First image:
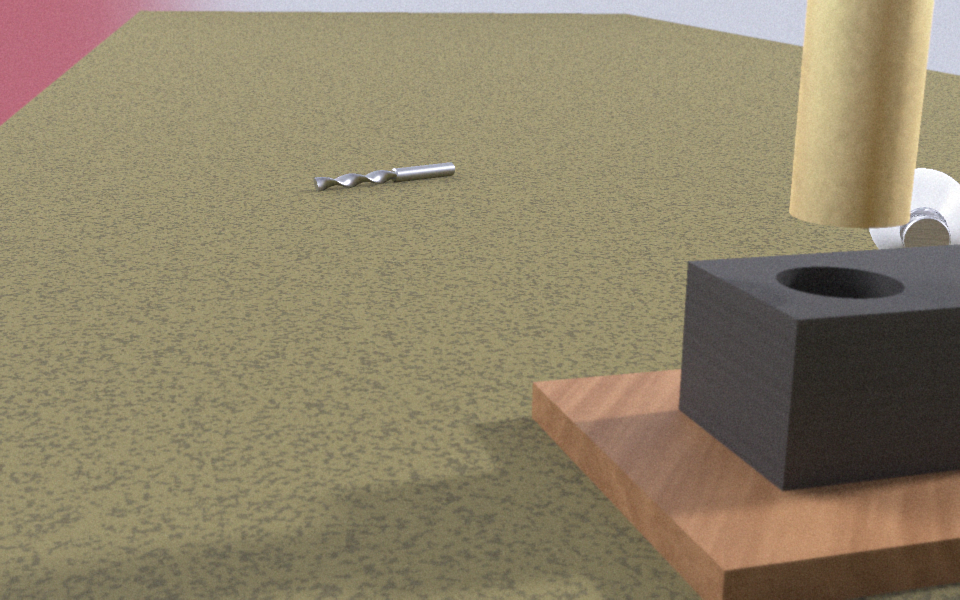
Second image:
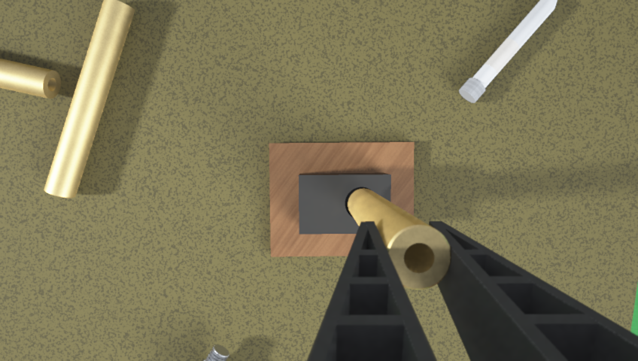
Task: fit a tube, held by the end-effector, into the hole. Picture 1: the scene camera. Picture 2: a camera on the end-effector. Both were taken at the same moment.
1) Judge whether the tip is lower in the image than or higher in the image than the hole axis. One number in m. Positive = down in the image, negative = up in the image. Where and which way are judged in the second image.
-0.0008

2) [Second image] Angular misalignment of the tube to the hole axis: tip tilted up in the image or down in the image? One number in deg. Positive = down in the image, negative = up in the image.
0
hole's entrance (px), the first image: (839,281)
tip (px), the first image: (848,215)
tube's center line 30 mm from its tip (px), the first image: (868,17)
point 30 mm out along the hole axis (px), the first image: (858,90)
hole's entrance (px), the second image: (361,203)
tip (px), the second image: (363,204)
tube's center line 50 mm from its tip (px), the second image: (376,217)
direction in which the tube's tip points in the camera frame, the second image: [-0.01, -0.06, 1.00]
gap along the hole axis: 0.0108 m
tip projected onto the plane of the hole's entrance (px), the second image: (361,202)
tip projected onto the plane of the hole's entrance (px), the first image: (842,283)

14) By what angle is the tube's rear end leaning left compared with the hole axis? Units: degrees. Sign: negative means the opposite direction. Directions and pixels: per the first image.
0

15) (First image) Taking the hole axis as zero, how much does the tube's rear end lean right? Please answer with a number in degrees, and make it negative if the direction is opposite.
0
